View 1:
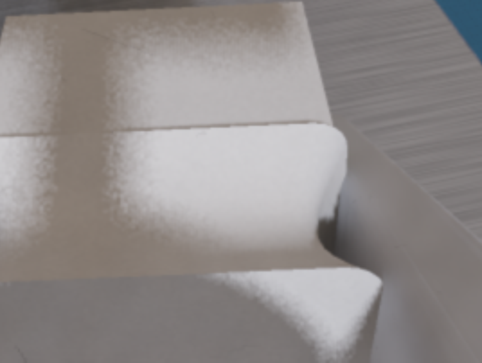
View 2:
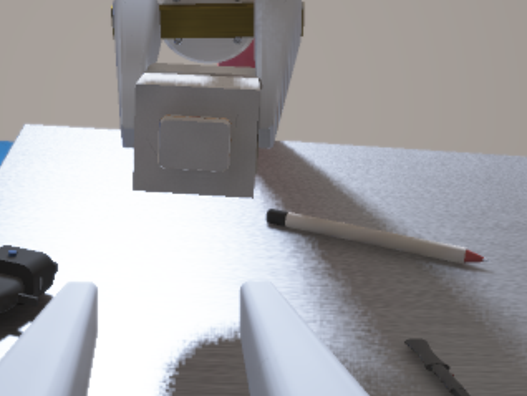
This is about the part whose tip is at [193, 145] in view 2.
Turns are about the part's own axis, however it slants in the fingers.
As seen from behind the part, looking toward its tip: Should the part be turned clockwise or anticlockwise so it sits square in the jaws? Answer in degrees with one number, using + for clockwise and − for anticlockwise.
3

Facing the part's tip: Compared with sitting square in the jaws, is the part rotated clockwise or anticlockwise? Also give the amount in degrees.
Clockwise, 3 degrees
